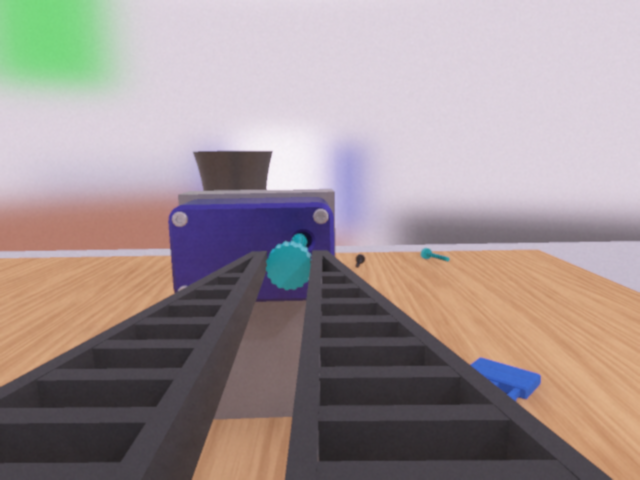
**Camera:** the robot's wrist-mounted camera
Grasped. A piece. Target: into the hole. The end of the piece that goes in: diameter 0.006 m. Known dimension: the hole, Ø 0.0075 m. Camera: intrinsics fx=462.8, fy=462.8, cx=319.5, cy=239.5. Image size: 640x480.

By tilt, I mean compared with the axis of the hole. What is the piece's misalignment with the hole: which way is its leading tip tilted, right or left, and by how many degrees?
Right, 4 degrees

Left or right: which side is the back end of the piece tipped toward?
Left

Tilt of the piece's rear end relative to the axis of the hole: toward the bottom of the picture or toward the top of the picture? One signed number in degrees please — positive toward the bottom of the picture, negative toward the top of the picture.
1

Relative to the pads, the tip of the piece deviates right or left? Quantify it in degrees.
Right, 1°

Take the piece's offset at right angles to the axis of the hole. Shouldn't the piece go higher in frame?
No

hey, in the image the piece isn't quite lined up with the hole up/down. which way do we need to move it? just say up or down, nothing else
down

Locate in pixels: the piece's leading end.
(299, 241)

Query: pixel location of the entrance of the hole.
(303, 241)

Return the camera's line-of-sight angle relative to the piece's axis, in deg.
12°

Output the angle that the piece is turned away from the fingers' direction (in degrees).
3°

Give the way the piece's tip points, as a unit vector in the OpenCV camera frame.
[0.03, -0.19, 0.98]

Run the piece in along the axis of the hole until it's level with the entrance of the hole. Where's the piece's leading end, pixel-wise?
(299, 239)

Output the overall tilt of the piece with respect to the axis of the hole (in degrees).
4°
